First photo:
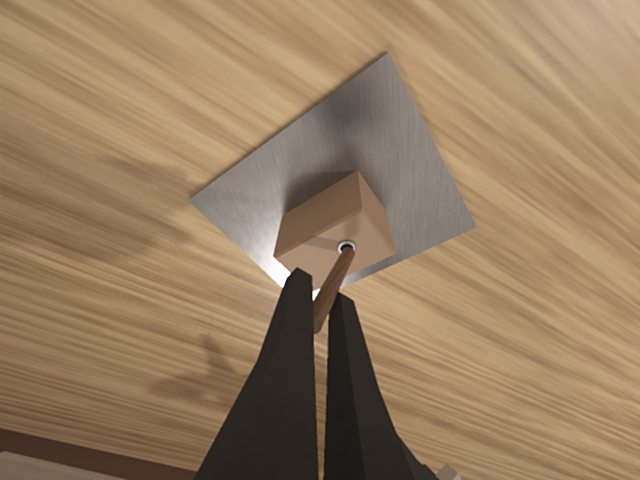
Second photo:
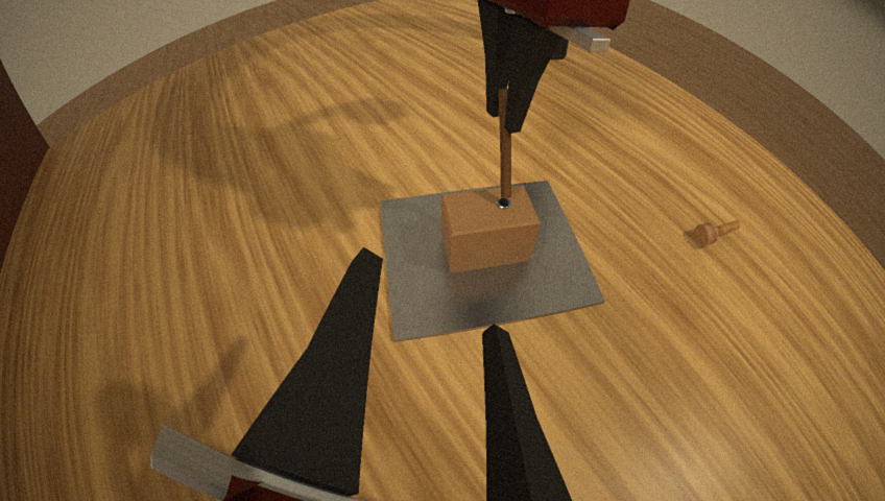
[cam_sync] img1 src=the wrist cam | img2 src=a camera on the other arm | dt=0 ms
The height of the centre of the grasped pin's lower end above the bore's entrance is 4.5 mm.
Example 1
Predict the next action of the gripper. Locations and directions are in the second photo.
Swing the grasped pin's back end 8° right and 22° closer to the camera, pivoting on its tip. Shift the grasped pin 0.8 mm left and 0.6 mm closer to the camera. Then push it straight in.
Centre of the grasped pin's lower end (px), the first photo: (348, 253)
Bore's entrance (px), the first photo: (346, 248)
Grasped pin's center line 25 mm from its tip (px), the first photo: (337, 273)
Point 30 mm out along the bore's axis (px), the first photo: (348, 293)
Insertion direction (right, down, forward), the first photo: [0.04, -0.62, 0.78]
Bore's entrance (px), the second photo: (503, 202)
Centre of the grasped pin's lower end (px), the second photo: (506, 196)
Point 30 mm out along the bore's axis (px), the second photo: (509, 164)
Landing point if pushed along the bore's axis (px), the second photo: (505, 201)
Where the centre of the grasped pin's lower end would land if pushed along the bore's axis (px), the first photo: (348, 247)
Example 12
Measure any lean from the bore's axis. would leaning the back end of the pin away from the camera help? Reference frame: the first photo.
yes
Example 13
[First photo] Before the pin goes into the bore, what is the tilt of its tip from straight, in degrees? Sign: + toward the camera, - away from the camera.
-21°
